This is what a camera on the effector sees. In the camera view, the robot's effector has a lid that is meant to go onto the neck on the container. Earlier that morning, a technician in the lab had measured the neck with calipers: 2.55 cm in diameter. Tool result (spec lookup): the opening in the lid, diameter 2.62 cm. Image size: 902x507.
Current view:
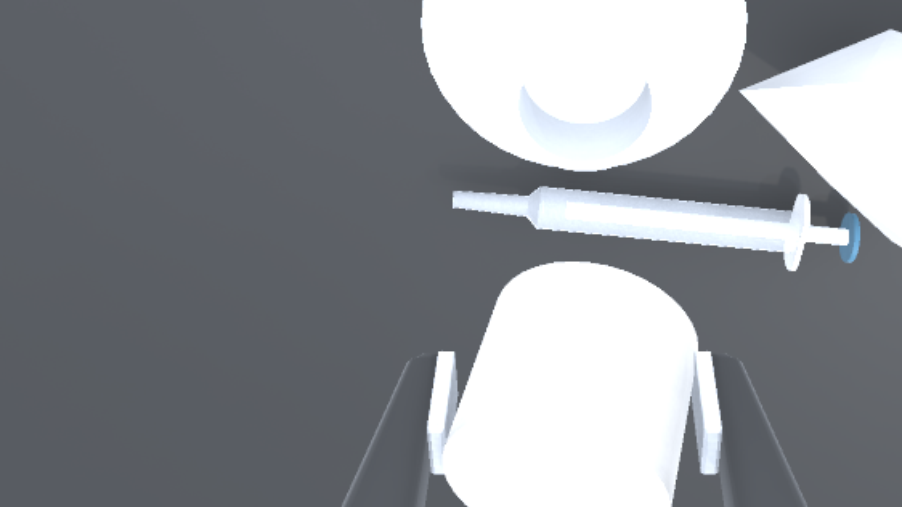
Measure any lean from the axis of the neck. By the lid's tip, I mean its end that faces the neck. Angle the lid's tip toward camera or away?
away
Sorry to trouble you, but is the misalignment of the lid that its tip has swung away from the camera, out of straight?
No
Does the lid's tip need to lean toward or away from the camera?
It needs to lean away from the camera.
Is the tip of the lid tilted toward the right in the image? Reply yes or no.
yes
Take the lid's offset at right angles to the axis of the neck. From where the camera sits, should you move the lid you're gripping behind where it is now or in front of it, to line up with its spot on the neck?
In front
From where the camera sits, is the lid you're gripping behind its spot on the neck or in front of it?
Behind
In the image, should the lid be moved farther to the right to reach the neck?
No
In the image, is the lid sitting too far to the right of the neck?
Yes
